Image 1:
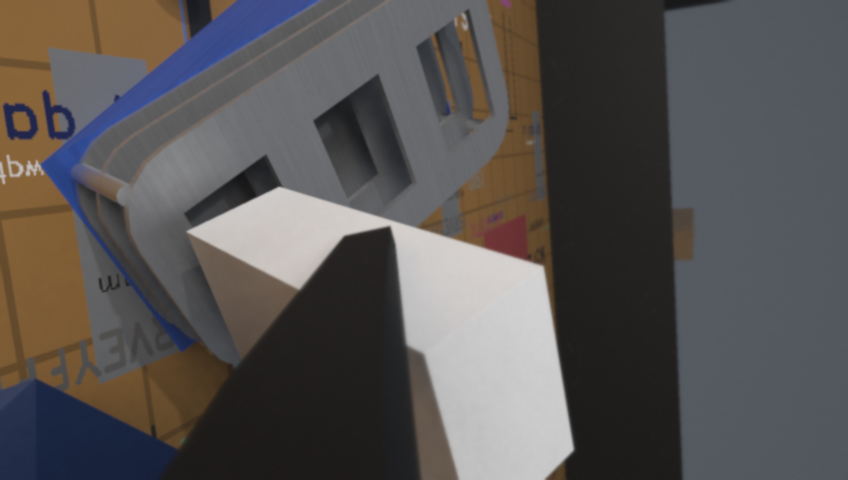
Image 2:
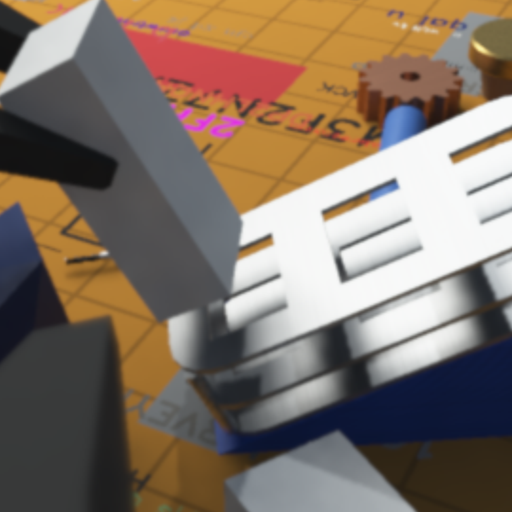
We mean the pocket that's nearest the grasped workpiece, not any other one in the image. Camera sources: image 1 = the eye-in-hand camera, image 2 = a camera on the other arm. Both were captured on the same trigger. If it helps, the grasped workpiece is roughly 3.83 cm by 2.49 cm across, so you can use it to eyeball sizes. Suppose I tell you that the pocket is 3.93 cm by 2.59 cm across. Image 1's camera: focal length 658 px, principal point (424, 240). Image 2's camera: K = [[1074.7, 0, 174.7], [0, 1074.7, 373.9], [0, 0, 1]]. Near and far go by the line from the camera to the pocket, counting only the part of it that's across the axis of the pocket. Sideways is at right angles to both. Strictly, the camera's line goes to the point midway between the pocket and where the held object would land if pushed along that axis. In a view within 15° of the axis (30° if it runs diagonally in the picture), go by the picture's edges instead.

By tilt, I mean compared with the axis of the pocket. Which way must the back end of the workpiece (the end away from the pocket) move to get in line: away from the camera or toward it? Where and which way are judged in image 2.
Toward it

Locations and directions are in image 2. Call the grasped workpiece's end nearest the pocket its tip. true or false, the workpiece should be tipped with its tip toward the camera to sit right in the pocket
false

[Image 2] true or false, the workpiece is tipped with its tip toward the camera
true

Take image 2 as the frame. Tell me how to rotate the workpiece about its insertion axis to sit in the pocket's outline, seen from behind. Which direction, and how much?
Counterclockwise, 10 degrees

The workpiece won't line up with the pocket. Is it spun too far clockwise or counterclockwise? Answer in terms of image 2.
It's spun 10° too far clockwise.

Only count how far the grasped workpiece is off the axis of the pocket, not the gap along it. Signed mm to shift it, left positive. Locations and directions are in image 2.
-8.3 mm

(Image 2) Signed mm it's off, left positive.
8.3 mm

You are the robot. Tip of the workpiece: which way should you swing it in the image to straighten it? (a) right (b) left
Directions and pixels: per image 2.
b
